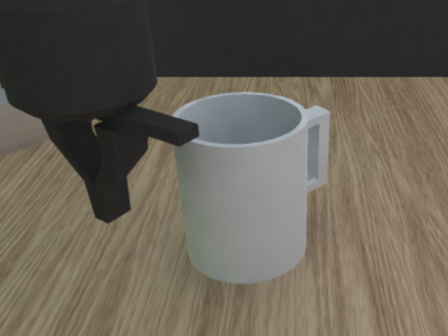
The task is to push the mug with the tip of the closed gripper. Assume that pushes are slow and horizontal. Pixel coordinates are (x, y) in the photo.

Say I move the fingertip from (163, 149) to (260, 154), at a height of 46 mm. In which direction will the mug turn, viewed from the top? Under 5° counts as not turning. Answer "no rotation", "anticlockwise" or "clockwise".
clockwise
